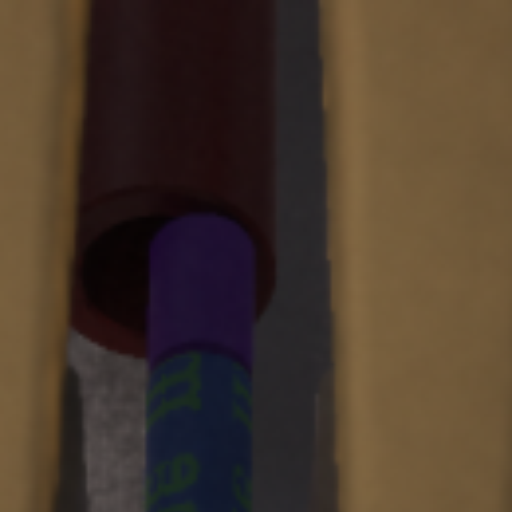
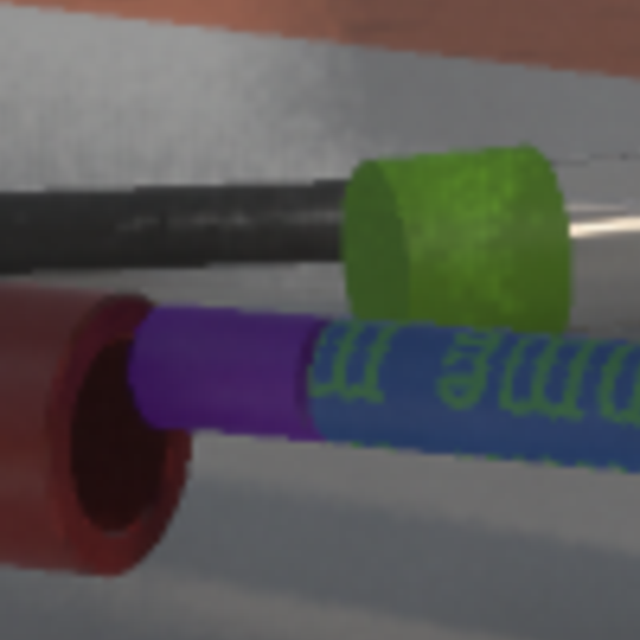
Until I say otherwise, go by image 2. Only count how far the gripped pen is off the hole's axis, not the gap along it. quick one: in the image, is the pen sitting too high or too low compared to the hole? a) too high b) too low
a
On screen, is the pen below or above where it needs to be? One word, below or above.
above
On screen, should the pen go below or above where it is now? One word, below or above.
below
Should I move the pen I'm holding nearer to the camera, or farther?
I should move it nearer.
